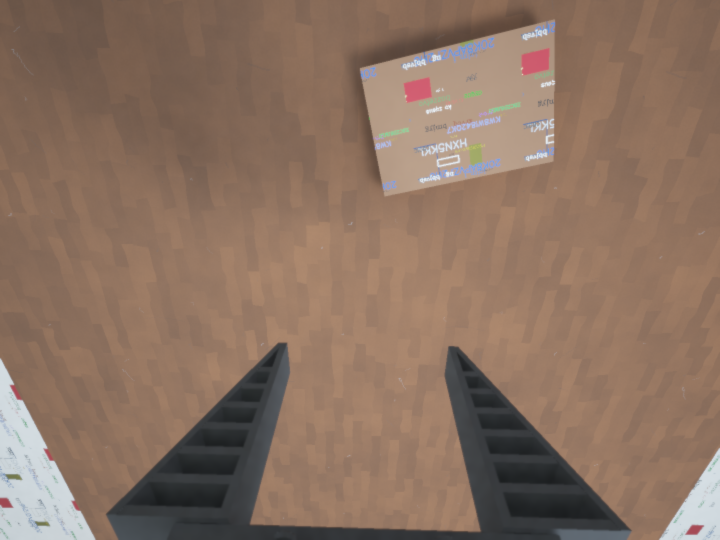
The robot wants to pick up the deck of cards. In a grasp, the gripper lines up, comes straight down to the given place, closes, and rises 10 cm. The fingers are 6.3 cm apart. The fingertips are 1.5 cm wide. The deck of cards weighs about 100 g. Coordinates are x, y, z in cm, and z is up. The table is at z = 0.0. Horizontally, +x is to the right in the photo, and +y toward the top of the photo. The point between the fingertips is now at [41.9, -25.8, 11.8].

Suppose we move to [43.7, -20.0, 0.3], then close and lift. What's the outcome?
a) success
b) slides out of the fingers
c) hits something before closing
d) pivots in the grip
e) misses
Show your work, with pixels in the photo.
Open fingertips: [347, 156] and [452, 157]
Their height above the table: 0.3 cm
Way in: a finger hits the deck of cards at [456, 176].
Answer: c

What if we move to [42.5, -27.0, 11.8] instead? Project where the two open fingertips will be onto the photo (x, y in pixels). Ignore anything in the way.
[304, 381] and [456, 384]

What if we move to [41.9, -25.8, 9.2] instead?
[299, 320] and [436, 323]

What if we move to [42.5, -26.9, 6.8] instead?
[319, 312] and [437, 314]

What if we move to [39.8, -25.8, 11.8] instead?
[236, 356] and [393, 360]

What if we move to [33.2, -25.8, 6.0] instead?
[150, 284] and [264, 286]

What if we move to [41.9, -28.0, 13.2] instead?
[286, 423] and [446, 427]

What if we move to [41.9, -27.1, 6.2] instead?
[310, 308] and [425, 310]

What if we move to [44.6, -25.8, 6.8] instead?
[358, 294] and [480, 297]
